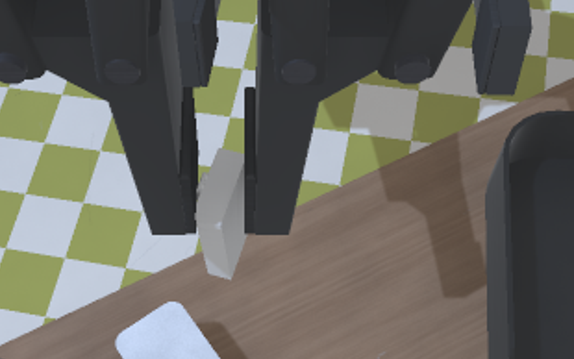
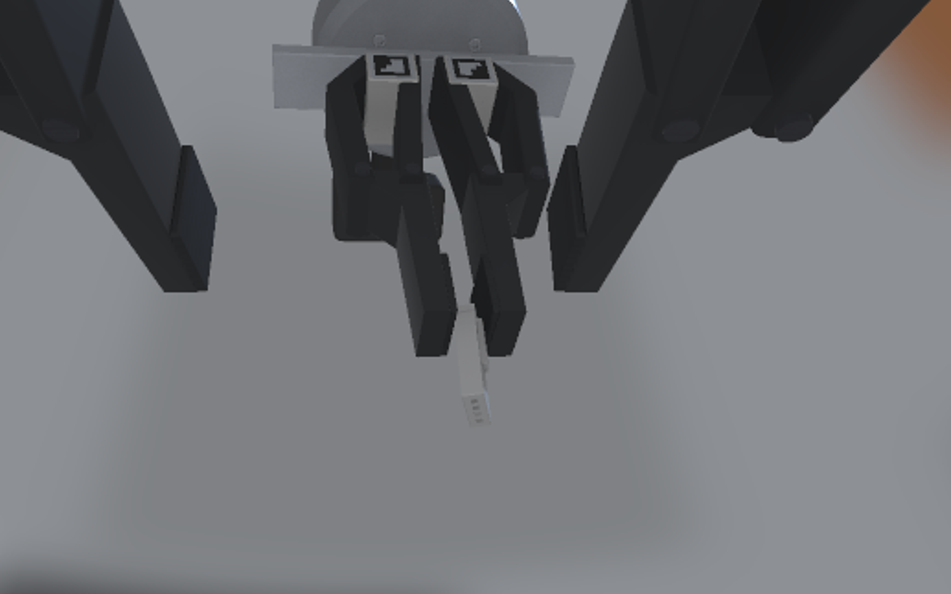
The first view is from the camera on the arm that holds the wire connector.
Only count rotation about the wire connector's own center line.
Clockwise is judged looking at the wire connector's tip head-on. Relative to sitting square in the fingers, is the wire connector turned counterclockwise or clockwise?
Counterclockwise
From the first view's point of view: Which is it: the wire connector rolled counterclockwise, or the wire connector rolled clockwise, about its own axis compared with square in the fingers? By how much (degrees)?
Clockwise, 18°
